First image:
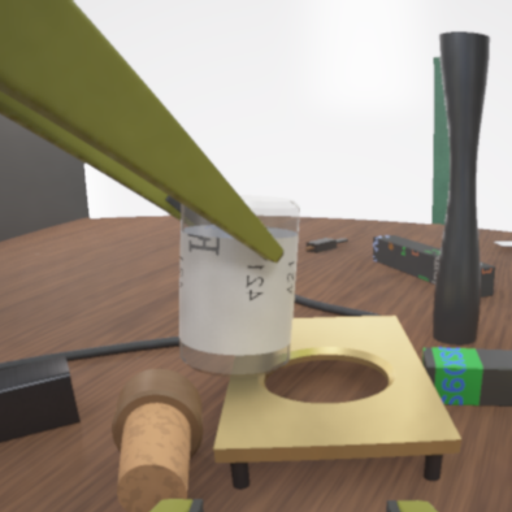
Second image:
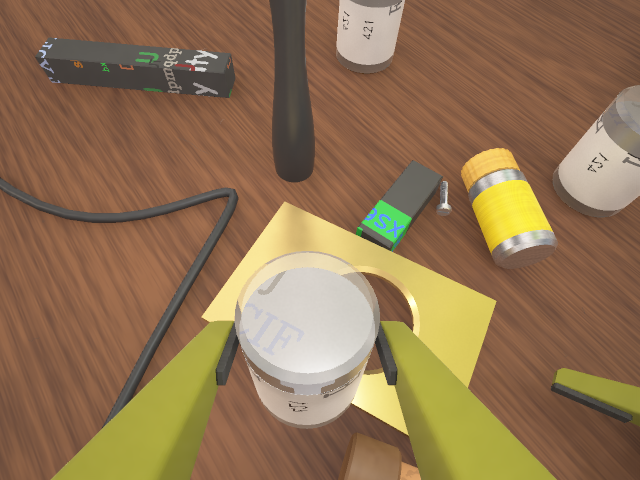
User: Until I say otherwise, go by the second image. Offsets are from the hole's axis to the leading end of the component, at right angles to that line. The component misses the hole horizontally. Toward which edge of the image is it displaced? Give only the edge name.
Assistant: left
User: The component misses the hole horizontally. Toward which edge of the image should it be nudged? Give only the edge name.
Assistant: right
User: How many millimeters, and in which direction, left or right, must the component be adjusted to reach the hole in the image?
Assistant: 16 mm, right
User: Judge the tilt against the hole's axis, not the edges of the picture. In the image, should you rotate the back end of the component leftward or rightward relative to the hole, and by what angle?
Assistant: Rightward, 2°
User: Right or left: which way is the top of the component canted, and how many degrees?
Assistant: Left, 2 degrees
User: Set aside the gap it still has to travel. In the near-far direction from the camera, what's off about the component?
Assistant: It's too near the camera.
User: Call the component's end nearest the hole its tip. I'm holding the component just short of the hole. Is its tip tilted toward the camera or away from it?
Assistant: Toward the camera.
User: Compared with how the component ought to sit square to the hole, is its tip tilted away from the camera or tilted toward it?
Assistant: Toward it
